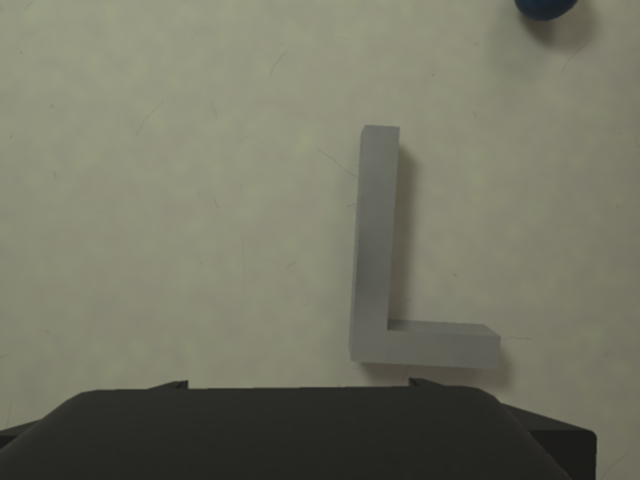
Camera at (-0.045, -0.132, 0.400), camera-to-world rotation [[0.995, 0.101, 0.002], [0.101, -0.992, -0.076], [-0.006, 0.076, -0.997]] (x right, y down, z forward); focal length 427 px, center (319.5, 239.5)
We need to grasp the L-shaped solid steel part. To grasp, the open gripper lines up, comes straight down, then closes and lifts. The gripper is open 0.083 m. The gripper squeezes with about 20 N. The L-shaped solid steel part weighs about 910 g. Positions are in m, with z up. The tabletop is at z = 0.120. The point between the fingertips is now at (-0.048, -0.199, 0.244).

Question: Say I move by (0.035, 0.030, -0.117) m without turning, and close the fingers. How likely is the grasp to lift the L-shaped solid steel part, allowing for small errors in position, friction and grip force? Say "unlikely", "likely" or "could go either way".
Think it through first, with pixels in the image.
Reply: Open fingertips: (302, 270) and (431, 269)
Their height above the table: 0.007 m
Way in: clear.
The fingers overlap it by 0.020 m from their tips.
Width at the pads: 0.020 m
Once gripped, the pads press on it head-on.
Weight: about 910 g
Center of mass: (393, 277), 0.015 m horizontally from the middle of where it's gripped
The pads can hold that.
Answer: likely
